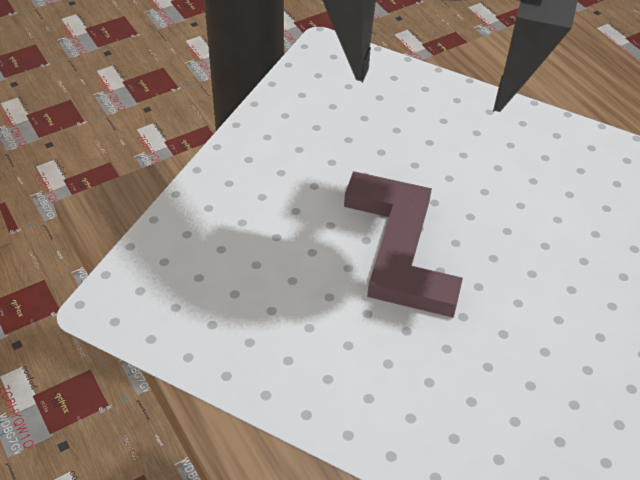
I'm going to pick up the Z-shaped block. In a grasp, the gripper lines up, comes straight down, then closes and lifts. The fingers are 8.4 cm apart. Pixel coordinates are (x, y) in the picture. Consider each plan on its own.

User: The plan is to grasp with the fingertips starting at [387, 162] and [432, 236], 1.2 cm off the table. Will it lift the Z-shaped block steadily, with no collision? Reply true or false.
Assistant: false

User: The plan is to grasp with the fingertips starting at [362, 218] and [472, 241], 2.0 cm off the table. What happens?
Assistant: The fingers miss it, and close on air.

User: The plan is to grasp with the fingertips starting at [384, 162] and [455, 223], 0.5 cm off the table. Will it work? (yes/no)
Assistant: no

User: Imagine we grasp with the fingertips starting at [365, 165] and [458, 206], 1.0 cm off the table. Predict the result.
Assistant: It slips out as the fingers close.

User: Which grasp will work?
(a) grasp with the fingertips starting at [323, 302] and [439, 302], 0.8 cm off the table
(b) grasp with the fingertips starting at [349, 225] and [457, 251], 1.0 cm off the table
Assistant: (b)

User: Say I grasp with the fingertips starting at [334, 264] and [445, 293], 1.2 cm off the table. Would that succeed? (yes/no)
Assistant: no

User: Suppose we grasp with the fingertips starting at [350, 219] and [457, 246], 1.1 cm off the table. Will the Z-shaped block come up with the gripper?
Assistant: Yes.

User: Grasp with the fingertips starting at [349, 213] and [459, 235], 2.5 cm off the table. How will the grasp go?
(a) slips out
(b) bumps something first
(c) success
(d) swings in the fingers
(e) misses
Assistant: e
